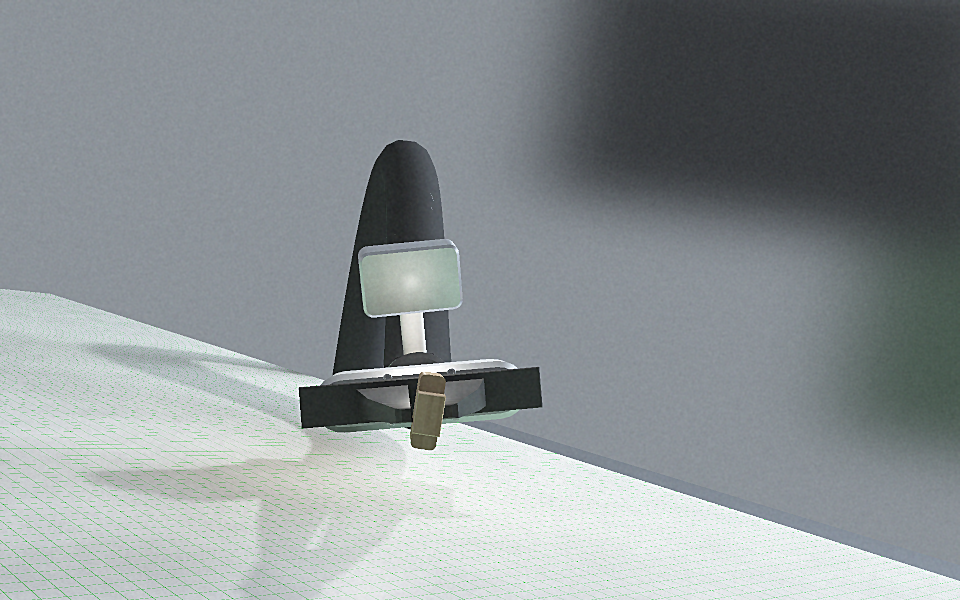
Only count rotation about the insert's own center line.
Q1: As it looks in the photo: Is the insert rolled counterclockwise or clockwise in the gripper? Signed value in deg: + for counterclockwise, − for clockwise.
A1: -13.4

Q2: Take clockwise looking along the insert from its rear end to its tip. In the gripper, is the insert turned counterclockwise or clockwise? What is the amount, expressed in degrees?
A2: counterclockwise, 13.4°

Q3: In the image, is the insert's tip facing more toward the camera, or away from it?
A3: toward

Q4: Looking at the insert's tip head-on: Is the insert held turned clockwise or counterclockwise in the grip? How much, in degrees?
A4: clockwise, 13.4°
